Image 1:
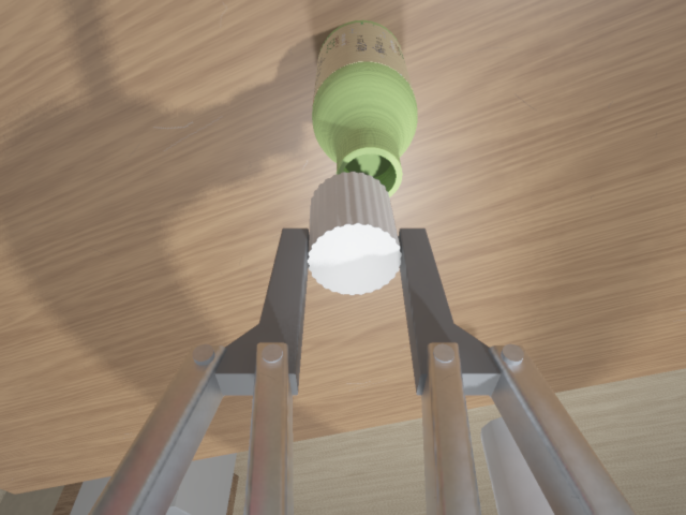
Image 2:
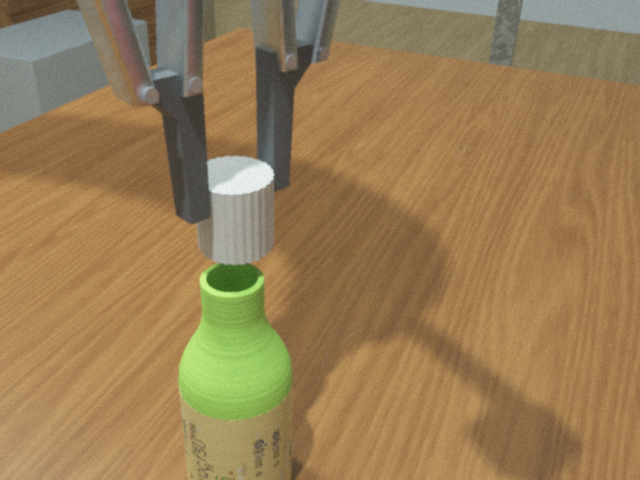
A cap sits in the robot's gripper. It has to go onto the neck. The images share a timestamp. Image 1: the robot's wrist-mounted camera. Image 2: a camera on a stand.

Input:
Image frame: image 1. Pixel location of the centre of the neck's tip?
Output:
(369, 177)
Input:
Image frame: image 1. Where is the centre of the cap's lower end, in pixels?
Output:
(350, 207)
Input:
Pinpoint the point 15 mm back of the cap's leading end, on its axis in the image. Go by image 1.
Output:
(352, 234)
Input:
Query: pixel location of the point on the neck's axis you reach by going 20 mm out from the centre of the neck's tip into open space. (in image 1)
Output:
(372, 213)
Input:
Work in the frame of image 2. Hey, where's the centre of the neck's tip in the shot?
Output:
(232, 277)
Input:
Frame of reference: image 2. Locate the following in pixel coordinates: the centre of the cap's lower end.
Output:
(236, 242)
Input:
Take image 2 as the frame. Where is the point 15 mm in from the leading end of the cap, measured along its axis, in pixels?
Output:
(234, 207)
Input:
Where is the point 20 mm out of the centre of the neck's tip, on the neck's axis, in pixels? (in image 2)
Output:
(230, 229)
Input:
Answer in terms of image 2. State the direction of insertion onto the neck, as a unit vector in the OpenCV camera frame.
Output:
[-0.03, 0.86, 0.51]
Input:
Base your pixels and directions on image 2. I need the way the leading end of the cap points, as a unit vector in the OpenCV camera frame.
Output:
[-0.04, 0.83, 0.56]
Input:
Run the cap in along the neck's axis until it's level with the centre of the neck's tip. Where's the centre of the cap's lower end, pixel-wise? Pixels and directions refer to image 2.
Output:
(236, 264)
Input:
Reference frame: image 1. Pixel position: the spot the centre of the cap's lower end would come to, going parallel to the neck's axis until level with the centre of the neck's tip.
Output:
(350, 191)
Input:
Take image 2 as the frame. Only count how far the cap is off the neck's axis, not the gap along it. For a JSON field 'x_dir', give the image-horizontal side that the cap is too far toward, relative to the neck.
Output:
right
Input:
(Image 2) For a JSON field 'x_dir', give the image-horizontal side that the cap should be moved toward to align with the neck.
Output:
left
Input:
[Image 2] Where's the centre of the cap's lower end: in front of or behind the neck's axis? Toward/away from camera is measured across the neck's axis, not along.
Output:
behind
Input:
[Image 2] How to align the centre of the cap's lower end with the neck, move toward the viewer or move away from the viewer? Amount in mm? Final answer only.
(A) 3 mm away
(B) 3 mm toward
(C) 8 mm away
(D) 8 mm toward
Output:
D
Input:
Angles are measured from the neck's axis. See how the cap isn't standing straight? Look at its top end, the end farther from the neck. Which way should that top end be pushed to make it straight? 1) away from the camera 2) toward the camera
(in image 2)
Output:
1
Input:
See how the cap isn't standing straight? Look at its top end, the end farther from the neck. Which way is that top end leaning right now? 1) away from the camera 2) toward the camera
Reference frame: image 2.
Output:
2
